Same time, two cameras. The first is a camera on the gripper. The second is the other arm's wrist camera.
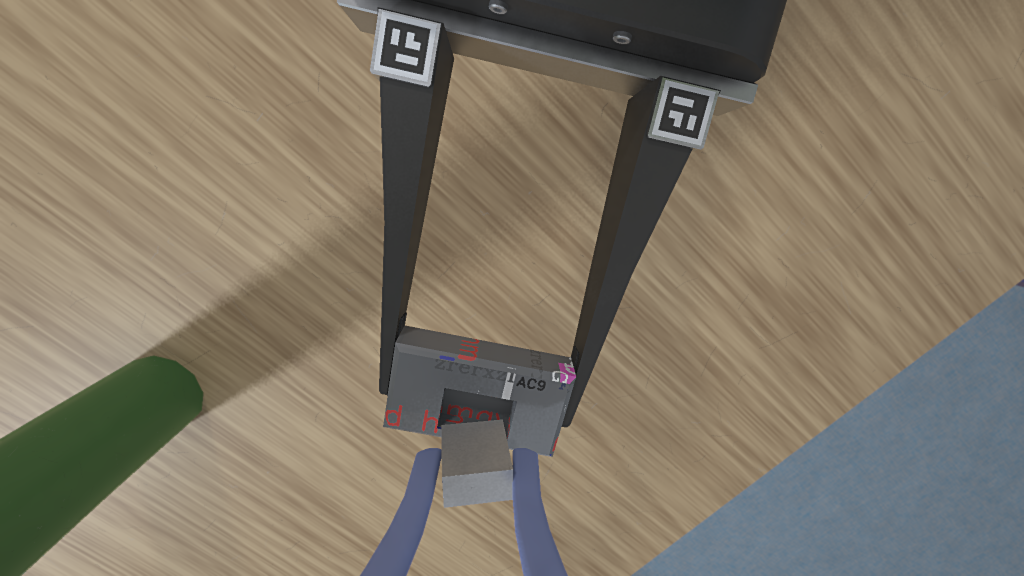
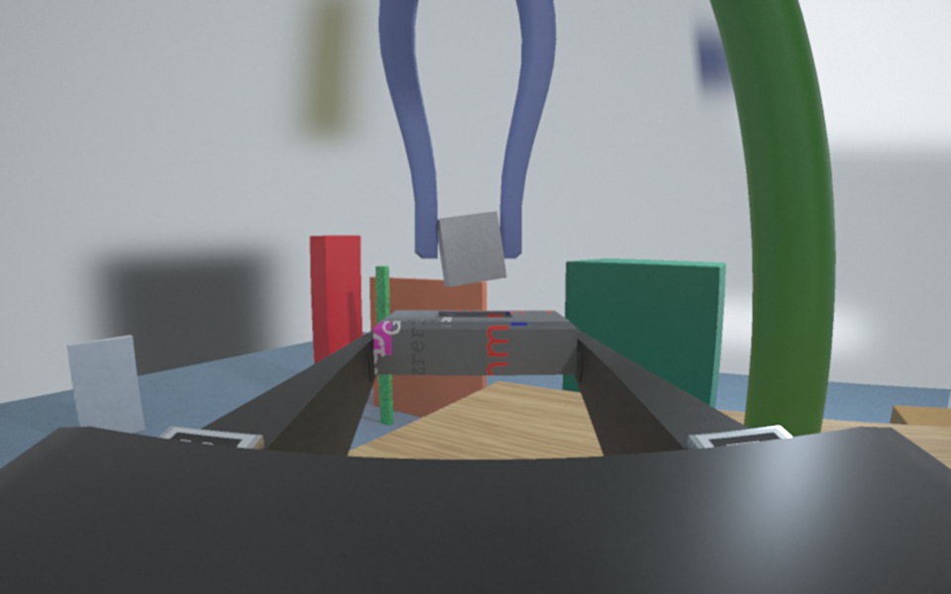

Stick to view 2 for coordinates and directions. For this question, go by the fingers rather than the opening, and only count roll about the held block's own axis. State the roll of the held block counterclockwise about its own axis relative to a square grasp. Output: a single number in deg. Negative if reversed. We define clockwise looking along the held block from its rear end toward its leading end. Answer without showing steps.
0

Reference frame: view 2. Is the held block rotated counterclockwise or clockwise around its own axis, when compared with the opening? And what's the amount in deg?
counterclockwise, 12°

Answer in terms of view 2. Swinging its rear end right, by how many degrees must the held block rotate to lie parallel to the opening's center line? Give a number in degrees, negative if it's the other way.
+9

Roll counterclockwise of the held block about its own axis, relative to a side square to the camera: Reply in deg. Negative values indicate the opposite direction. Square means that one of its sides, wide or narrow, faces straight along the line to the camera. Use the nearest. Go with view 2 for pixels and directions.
+12

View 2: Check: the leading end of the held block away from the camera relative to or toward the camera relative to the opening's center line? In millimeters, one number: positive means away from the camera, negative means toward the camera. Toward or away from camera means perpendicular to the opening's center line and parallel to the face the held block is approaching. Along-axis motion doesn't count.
+1

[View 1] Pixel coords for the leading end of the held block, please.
(472, 436)

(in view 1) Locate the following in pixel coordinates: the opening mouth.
(476, 415)

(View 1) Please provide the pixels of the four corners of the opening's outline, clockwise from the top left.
(444, 387), (517, 401), (507, 441), (436, 428)

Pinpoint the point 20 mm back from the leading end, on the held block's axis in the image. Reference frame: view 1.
(477, 483)

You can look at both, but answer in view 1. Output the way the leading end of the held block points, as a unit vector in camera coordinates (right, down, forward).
[-0.15, -0.35, 0.92]

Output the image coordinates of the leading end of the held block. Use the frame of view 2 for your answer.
(475, 281)

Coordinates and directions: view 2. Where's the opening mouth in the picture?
(474, 314)

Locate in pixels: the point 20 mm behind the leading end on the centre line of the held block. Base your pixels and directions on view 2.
(466, 222)

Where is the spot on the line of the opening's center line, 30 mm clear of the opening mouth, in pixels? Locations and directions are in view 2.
(474, 223)

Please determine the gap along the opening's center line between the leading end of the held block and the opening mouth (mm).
11 mm

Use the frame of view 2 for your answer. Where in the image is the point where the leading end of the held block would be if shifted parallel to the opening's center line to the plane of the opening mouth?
(475, 313)

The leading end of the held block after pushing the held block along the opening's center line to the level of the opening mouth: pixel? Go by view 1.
(475, 416)
